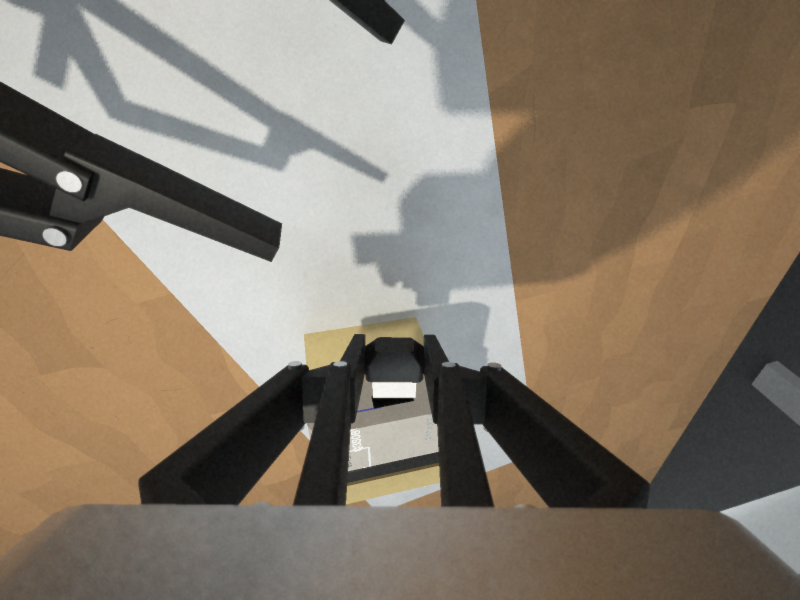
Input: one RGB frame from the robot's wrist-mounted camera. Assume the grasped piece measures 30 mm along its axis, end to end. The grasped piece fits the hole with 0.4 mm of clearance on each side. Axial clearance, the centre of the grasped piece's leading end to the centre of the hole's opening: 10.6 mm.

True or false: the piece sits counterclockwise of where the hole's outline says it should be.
False.

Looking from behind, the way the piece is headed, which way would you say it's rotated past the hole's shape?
Clockwise.

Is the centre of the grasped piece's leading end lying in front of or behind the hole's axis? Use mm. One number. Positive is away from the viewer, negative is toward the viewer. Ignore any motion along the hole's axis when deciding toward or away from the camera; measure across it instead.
-4

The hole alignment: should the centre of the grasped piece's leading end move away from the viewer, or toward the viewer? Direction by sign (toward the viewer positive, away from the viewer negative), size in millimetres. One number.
-4
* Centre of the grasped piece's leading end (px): [394, 388]
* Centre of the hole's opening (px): [391, 395]
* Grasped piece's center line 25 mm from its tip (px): [394, 352]
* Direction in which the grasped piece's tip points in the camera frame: [0.00, 0.77, 0.64]
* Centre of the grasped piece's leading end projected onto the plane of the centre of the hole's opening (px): [394, 402]
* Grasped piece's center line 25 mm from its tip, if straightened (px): [394, 352]
